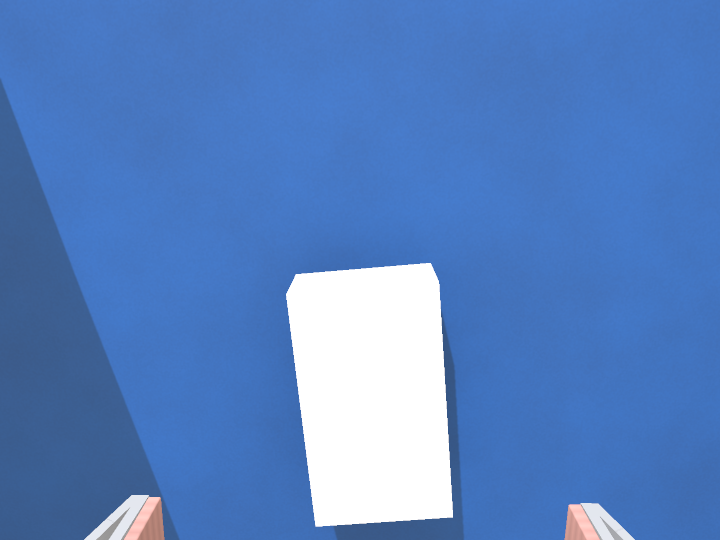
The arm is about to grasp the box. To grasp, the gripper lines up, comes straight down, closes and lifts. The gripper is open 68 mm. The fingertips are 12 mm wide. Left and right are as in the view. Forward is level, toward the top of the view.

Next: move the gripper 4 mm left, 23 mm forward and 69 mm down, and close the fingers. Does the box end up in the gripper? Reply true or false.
true

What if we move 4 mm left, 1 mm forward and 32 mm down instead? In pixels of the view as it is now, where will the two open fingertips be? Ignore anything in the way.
[196, 426] and [501, 431]
